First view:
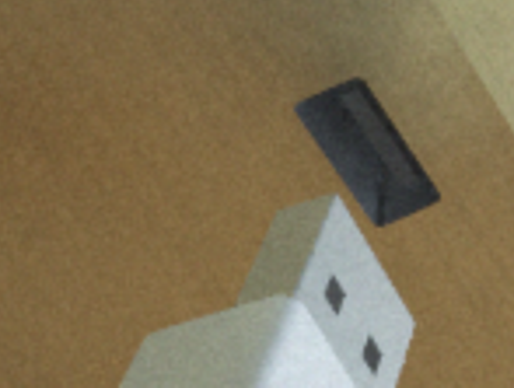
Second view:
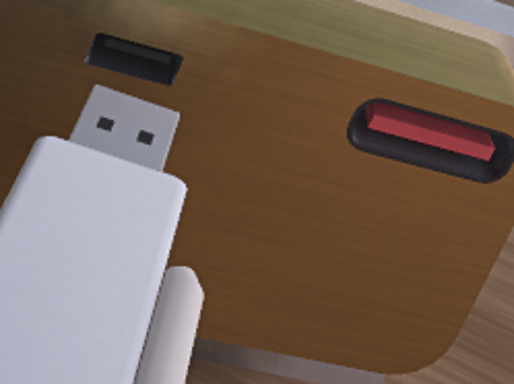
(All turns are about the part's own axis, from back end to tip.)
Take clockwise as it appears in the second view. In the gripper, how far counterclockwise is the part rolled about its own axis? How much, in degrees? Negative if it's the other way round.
-25

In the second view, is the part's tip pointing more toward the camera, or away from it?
away

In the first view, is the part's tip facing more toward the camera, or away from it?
away

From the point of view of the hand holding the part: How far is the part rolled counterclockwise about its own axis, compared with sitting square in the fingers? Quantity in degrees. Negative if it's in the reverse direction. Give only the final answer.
-25

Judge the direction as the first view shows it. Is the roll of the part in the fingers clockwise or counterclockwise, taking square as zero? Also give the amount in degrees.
clockwise, 25°
